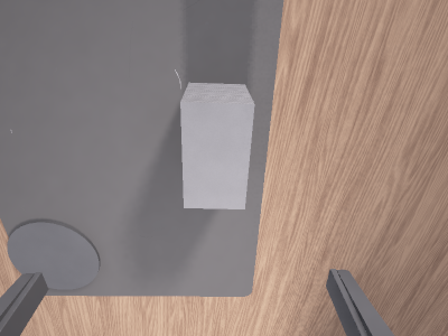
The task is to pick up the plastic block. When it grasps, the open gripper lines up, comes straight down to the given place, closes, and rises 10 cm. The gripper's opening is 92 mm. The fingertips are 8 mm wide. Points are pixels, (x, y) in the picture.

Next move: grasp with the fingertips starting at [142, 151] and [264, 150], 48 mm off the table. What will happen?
It's held firmly, and lifts cleanly.
